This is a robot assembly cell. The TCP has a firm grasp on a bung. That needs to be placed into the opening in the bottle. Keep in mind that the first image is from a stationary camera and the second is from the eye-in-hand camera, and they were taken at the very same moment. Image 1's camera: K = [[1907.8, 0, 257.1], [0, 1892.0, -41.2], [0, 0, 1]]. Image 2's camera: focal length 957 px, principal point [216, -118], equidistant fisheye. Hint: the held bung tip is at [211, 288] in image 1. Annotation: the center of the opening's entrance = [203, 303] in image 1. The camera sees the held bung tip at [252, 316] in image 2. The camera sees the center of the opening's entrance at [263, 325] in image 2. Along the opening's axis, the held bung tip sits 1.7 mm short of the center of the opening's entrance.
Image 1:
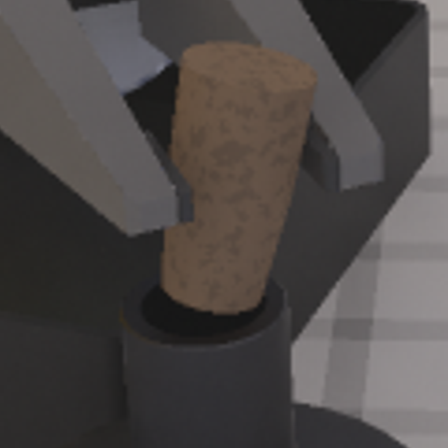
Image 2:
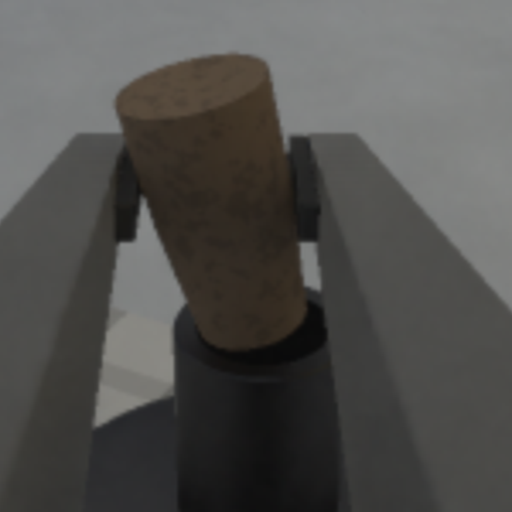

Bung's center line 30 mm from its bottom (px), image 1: [246, 89]
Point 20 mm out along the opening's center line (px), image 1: [194, 175]
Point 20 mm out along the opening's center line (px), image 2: [266, 192]
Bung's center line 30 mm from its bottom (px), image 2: [197, 110]
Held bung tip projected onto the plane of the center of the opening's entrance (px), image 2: [252, 327]
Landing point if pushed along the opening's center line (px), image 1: [212, 299]
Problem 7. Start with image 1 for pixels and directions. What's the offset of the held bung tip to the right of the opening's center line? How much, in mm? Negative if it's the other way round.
1.3
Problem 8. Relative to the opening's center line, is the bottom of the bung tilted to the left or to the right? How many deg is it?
Left, 13 degrees
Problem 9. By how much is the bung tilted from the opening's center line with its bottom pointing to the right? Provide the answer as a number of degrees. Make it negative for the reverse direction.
-13
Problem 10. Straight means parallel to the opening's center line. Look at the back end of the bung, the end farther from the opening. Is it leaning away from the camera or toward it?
Away
